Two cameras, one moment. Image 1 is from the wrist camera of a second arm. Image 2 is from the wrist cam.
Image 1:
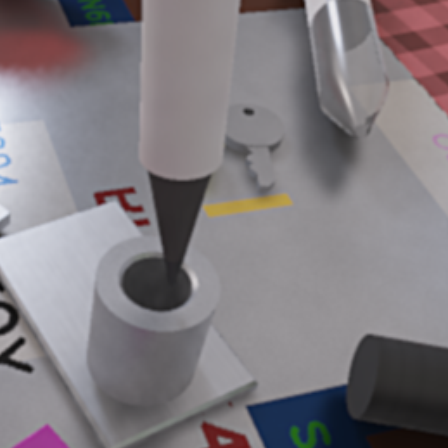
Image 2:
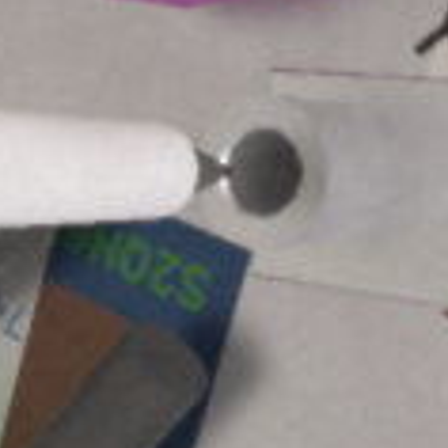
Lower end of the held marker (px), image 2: (229, 171)
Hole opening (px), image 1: (158, 281)

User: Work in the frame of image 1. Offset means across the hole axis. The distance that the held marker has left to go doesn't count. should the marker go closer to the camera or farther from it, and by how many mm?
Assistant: farther from the camera, 3.0 mm
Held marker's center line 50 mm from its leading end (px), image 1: (187, 49)
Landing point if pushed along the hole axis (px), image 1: (169, 294)
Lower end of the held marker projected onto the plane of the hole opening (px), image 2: (239, 171)
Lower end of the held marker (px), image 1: (172, 283)

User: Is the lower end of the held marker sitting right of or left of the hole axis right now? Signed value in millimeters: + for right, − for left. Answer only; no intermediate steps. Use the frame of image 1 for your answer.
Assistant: 3.1

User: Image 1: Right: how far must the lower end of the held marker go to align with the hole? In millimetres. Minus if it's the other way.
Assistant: -3.1
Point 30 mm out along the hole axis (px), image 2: (160, 171)
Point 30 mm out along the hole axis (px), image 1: (181, 173)
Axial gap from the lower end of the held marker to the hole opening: 3.5 mm
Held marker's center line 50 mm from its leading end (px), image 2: (93, 169)
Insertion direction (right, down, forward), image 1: [-0.09, 0.61, 0.79]

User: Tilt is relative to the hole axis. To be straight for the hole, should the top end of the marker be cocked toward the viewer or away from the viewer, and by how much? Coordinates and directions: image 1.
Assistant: Toward the viewer, 7°

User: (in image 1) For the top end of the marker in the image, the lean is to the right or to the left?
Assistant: left

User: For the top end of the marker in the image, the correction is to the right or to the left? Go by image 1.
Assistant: right
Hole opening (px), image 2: (260, 172)
